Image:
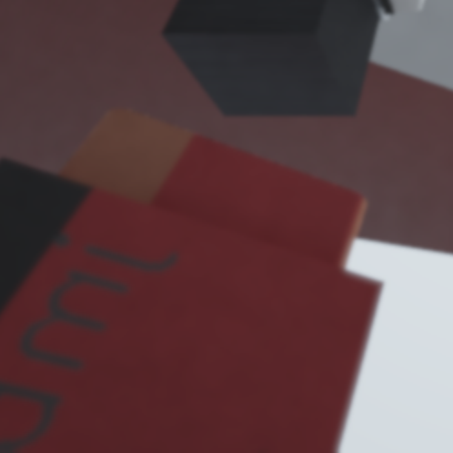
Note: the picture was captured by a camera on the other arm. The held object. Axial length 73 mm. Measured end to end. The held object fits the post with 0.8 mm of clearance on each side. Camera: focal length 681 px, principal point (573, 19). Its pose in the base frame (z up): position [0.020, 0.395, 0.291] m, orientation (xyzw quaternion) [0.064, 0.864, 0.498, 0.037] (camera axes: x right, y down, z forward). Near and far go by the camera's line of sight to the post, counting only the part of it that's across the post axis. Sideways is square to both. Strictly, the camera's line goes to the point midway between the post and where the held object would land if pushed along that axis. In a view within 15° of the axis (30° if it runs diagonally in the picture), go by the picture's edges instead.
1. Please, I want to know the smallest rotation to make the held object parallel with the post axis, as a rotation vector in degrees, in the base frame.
[-14, 1, 0]
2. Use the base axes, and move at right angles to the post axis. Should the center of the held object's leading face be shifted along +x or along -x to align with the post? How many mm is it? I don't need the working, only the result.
0.5 mm +x
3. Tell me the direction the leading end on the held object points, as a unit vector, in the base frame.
[0.03, 0.39, -0.92]
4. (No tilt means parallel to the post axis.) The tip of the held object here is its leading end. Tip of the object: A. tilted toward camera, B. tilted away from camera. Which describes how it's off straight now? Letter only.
B
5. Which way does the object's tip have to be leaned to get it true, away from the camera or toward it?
Toward
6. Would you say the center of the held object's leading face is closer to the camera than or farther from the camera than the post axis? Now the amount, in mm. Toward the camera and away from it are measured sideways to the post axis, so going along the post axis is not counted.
0.2 mm closer
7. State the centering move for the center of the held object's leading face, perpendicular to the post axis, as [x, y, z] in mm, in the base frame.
[0.5, -0.1, 0.0]
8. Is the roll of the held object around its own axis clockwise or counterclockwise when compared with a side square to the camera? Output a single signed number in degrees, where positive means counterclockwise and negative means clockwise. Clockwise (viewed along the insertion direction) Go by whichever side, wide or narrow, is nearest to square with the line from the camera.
2.2
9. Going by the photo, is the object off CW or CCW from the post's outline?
It's off 30.7° CW.
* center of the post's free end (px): (265, 78)
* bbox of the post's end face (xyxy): [160, 33, 355, 116]
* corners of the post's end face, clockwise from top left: (160, 33), (315, 34), (355, 116), (223, 115)
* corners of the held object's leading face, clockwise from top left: (110, 100), (372, 195), (299, 309), (76, 242)
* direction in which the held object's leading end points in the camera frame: [0.02, -0.60, 0.80]
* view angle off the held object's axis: 58.4°
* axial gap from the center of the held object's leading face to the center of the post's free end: 20.2 mm
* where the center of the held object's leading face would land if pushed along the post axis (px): (269, 78)
